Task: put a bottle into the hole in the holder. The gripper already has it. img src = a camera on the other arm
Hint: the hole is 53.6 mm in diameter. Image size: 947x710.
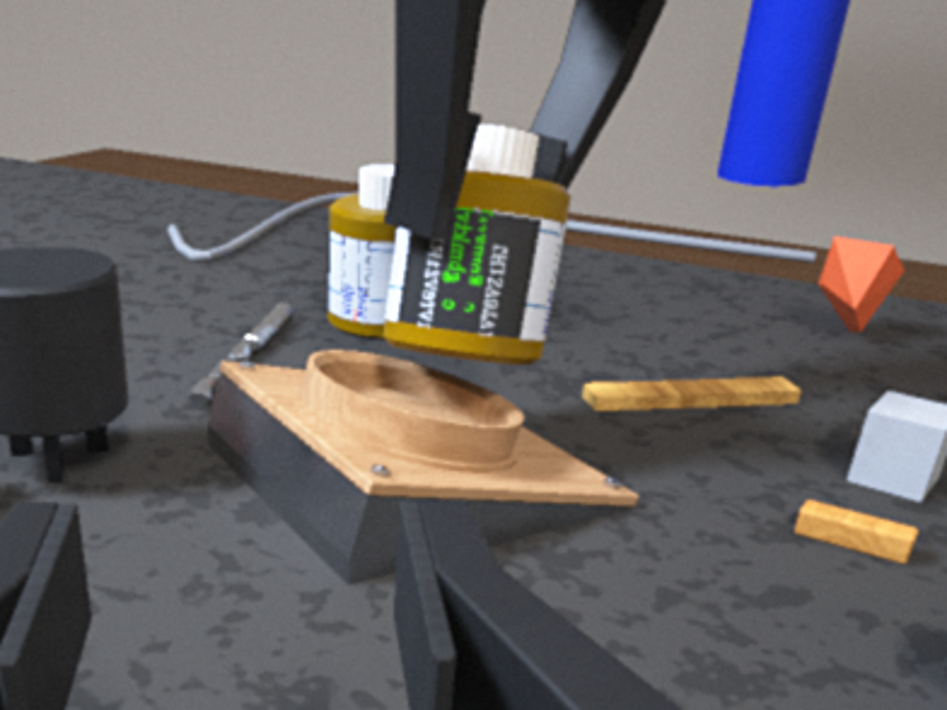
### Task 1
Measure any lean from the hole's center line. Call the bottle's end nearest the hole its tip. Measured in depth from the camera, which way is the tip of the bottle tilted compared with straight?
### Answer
Toward the camera
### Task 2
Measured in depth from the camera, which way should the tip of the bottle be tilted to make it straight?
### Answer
Away from the camera
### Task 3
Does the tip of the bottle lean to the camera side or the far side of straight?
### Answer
It leans to the camera side, by 6.6°.
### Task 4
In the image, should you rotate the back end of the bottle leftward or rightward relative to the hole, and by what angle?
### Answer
Rightward, 7.9°
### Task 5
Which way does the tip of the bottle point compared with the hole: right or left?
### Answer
Right
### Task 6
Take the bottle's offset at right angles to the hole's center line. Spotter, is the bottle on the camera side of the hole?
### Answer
No
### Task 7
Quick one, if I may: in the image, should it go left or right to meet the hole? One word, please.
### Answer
left
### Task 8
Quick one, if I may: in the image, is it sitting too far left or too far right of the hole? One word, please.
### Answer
right
